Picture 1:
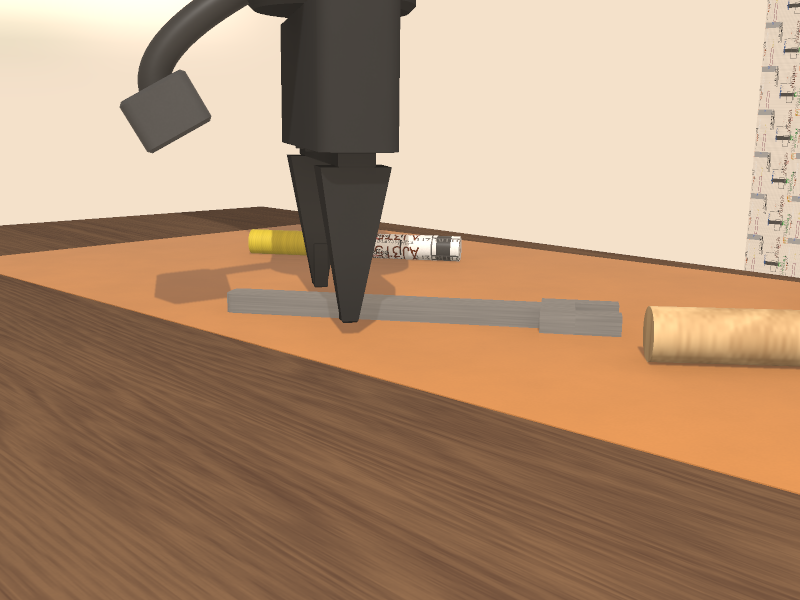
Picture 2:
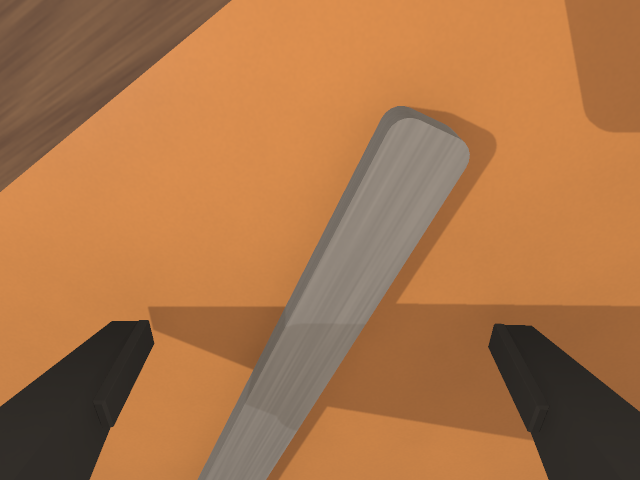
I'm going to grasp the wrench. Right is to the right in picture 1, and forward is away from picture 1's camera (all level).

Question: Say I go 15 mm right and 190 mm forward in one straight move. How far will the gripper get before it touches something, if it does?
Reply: About 25 mm
